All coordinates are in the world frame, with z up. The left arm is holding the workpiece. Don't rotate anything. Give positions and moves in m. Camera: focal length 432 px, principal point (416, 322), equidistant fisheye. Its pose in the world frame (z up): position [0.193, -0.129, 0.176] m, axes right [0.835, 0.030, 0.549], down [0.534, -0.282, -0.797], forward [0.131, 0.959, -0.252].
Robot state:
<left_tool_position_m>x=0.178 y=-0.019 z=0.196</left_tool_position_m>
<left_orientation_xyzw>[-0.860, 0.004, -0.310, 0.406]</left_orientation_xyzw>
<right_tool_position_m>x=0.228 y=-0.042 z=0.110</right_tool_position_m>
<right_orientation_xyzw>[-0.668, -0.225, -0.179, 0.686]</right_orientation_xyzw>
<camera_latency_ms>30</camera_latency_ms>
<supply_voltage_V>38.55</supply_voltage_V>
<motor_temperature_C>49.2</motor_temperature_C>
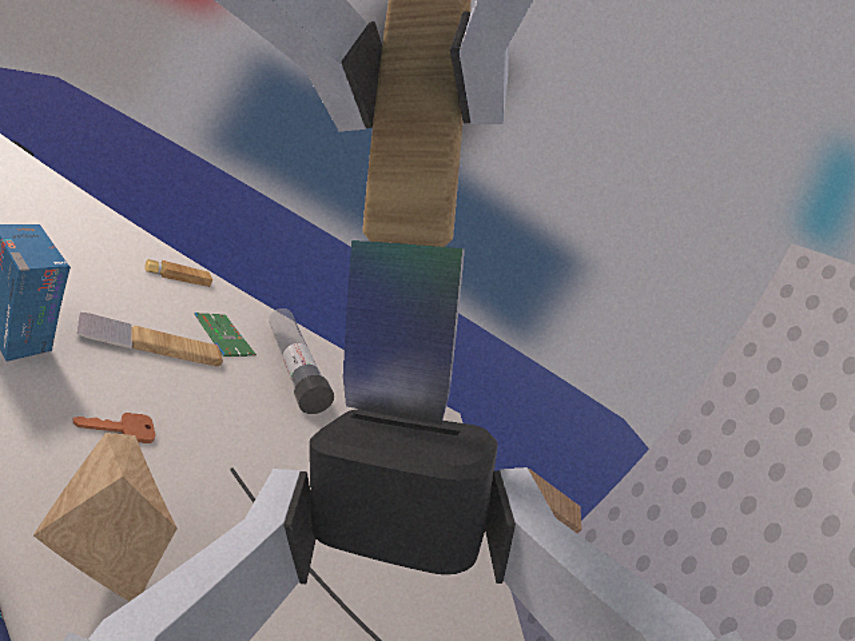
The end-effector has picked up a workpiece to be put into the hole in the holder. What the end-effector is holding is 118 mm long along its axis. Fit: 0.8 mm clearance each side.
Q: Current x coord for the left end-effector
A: 0.178
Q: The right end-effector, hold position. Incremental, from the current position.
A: x=0.000 y=0.000 z=0.000
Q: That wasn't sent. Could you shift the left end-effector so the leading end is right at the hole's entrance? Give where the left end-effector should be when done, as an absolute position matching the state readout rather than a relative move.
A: x=0.182 y=-0.017 z=0.194
